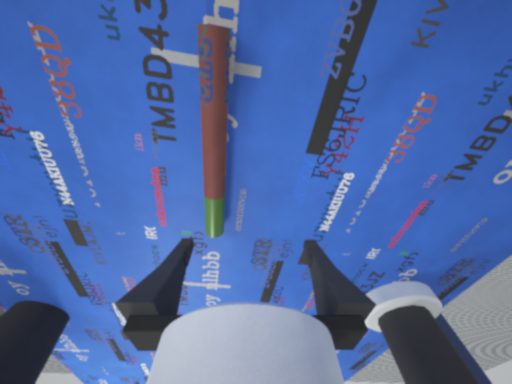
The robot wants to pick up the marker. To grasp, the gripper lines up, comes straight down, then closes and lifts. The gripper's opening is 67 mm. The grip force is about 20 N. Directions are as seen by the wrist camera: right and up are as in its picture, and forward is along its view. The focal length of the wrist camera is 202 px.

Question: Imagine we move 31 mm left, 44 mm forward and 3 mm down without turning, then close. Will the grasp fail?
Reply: Yes
